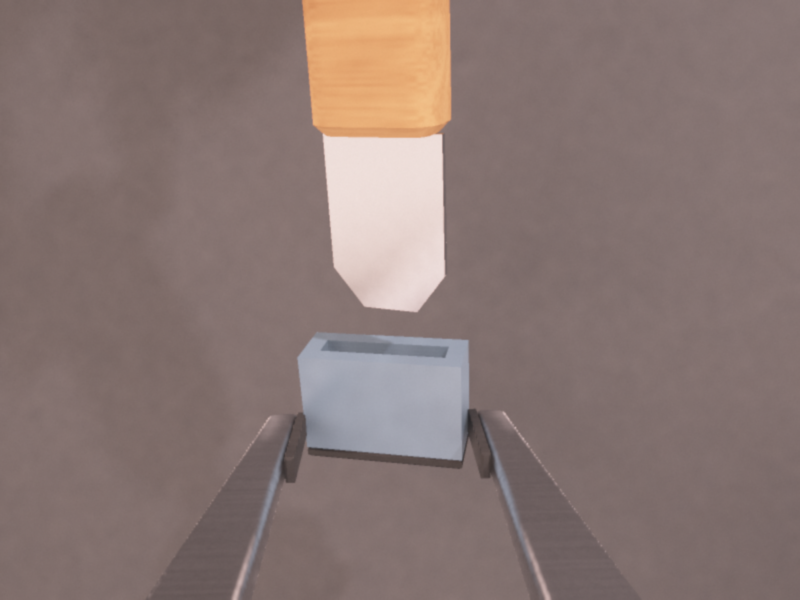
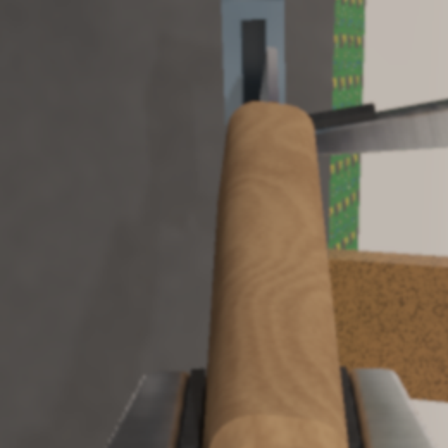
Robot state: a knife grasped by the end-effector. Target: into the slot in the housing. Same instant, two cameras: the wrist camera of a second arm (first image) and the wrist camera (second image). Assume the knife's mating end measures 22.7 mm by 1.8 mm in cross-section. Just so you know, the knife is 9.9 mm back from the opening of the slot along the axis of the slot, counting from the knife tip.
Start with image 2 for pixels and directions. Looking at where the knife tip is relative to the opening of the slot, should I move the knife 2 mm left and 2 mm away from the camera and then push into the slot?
No. Turn the knife 8° counterclockwise, as seen from its tail end. Then make that move, and guide it straight in.
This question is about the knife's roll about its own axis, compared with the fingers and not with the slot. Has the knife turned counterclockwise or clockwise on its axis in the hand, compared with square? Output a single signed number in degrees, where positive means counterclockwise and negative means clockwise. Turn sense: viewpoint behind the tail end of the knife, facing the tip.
-8
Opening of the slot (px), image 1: x=384, y=348
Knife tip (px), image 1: x=391, y=308
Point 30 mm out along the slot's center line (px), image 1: x=376, y=205
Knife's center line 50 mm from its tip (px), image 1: x=377, y=36
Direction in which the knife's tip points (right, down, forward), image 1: [0.04, 0.92, 0.38]
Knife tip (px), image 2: x=263, y=88
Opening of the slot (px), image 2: x=254, y=80
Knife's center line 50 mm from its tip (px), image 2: x=265, y=208
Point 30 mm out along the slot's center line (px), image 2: x=254, y=142
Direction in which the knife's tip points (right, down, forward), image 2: [0.00, -0.43, 0.90]
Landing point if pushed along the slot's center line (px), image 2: x=263, y=69
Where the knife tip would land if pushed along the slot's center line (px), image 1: x=393, y=353
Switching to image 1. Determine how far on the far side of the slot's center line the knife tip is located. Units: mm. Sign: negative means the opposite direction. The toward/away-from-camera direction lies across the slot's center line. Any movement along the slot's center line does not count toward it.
-2
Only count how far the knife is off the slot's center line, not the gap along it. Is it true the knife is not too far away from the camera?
Yes
